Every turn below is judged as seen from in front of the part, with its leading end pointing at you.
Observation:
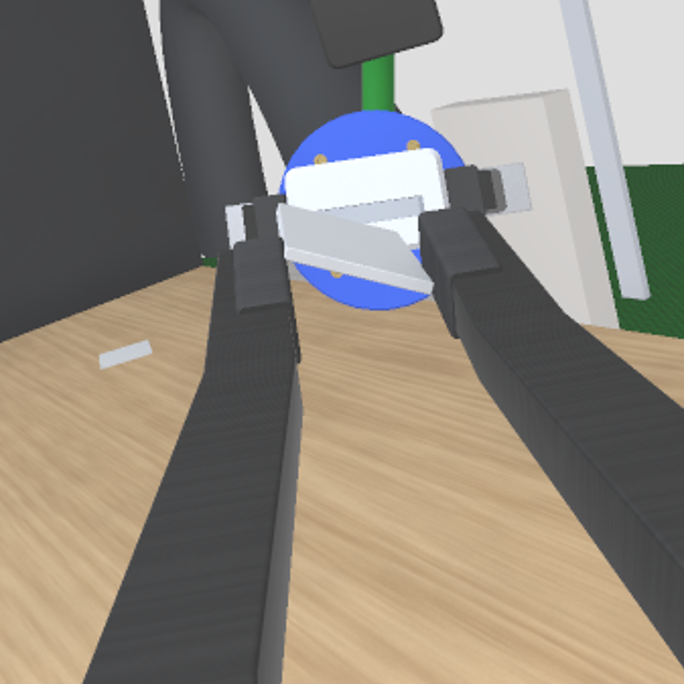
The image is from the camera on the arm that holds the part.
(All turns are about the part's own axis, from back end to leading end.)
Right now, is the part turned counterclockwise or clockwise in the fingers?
counterclockwise

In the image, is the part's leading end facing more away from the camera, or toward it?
away
